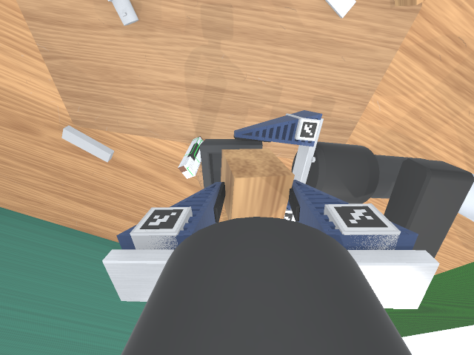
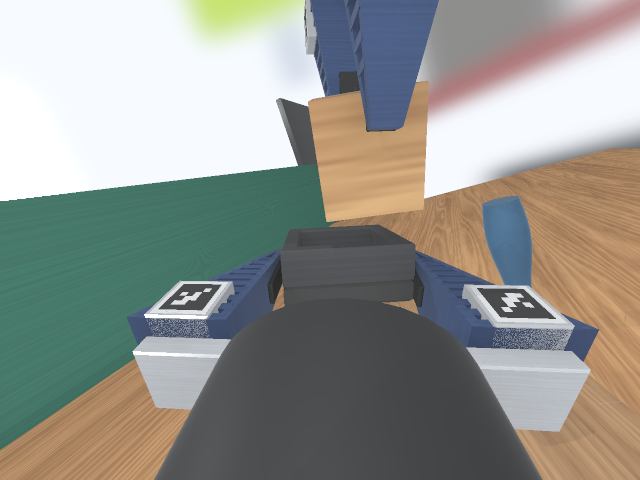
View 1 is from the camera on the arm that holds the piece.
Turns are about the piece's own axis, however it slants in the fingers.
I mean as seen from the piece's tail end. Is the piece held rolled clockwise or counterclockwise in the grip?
Clockwise
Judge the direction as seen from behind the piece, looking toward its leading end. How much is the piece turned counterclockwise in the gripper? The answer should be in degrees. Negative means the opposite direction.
-9
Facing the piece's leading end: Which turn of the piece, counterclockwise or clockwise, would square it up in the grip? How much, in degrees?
9 degrees clockwise
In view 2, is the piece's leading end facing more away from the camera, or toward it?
Away
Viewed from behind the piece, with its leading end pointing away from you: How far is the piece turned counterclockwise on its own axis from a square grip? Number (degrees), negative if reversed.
-9
